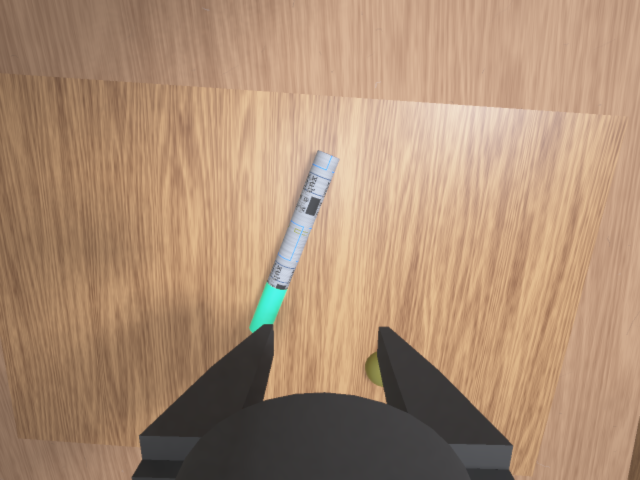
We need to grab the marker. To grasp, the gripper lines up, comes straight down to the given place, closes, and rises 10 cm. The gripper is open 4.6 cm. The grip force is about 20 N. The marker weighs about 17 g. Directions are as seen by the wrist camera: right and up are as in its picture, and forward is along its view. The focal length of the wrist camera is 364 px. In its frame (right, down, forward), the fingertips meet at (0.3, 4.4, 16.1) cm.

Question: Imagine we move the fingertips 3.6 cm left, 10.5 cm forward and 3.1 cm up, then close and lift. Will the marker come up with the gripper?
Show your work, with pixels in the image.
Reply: Open fingertips: (242, 258) and (305, 259)
Their height above the table: 0.4 cm
Way in: clear.
The fingers overlap it by 1.2 cm from their tips.
Width at the pads: 2.2 cm
Once gripped, the pads press on it head-on.
Weight: about 17 g
Center of mass: (291, 248), 1.0 cm horizontally from the middle of where it's gripped
The pads can hold that.
Answer: Yes.
